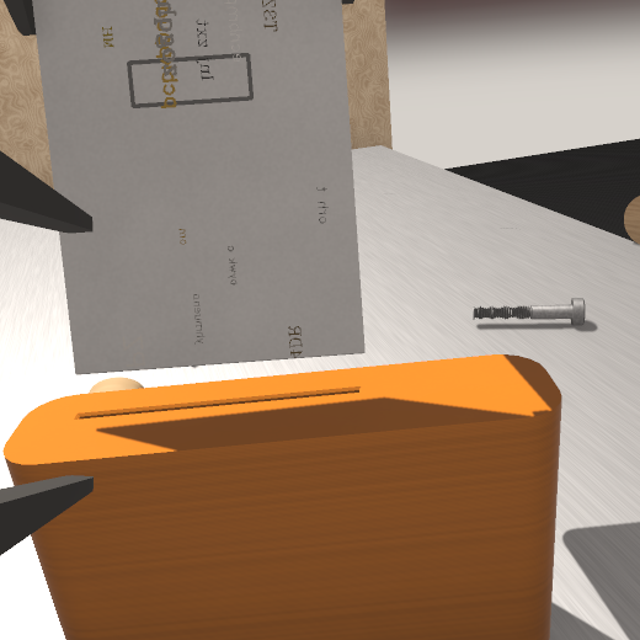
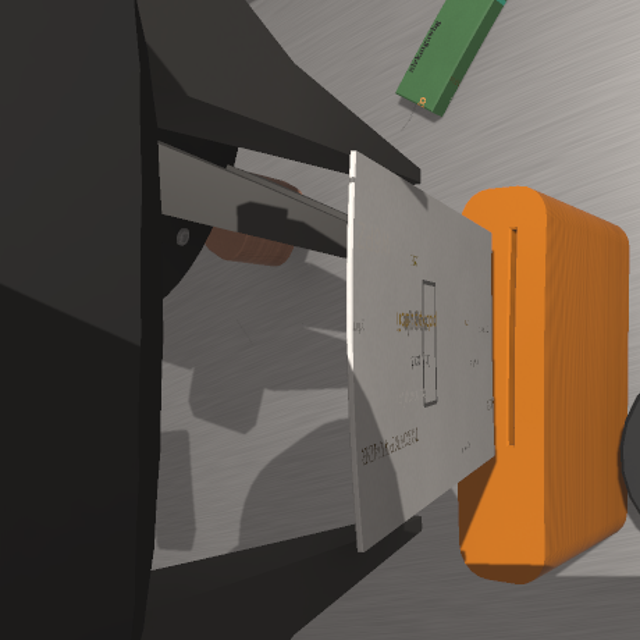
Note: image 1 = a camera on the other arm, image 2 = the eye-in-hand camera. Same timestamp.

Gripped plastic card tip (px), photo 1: x=221, y=363
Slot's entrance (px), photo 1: x=218, y=402
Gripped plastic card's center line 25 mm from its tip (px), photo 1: x=208, y=228
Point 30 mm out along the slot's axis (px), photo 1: x=191, y=253
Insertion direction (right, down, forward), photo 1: [0.09, 0.90, 0.42]
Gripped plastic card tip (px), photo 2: x=490, y=344
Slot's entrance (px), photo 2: x=510, y=337
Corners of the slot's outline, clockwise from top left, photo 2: x=510, y=232, x=515, y=232, x=512, y=442, x=507, y=441
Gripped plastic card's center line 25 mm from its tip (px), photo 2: x=464, y=345
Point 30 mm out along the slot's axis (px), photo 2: x=443, y=334
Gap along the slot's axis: 0.0086 m
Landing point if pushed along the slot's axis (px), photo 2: x=507, y=344
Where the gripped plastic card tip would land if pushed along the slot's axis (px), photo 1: x=228, y=403

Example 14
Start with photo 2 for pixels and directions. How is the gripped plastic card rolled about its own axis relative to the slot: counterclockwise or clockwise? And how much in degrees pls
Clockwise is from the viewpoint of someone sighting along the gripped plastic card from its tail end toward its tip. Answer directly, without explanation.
1 deg counterclockwise

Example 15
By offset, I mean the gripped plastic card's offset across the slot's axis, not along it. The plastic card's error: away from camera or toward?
Away from the camera.

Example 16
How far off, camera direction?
0.8 mm too far from the camera.

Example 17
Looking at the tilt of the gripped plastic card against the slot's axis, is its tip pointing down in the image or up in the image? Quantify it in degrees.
1 deg up

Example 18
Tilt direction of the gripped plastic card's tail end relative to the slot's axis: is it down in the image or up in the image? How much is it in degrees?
1 deg down

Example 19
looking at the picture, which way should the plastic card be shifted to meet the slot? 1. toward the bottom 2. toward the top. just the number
2

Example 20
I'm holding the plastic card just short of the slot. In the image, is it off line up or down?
down

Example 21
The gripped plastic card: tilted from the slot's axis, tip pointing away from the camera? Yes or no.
Yes

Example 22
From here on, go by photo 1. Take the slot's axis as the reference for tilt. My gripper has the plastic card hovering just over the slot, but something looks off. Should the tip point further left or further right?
Further right.
